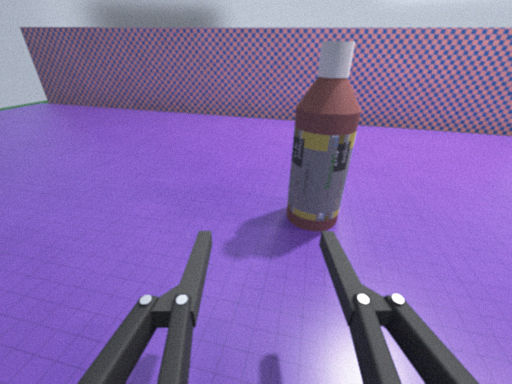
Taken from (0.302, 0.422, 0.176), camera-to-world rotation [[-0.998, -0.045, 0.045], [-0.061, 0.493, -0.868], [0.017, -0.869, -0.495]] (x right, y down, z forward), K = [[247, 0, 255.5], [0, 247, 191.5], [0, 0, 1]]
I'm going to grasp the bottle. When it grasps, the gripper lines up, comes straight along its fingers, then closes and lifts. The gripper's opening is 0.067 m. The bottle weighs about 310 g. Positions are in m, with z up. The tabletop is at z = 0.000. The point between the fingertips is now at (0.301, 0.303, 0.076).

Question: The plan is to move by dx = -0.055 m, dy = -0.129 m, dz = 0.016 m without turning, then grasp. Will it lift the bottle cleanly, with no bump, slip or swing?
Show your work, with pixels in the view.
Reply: Open fingertips: (290, 146) and (355, 146)
Their height above the table: 0.092 m
Way in: clear.
The fingers overlap it by 0.023 m from their tips.
Width at the pads: 0.059 m
Once gripped, the pads press on it about 15° from head-on.
Weight: about 310 g
Center of mass: (320, 158)
The pads can hold that.
Answer: Yes

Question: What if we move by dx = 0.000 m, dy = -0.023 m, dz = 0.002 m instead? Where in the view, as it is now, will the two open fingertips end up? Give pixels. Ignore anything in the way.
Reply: (219, 213) and (315, 214)

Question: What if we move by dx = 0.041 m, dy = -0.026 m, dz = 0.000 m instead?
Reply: (163, 210) and (257, 211)

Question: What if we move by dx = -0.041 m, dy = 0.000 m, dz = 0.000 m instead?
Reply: (278, 241) and (387, 241)

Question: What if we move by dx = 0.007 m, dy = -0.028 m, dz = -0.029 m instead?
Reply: (213, 243) and (299, 243)
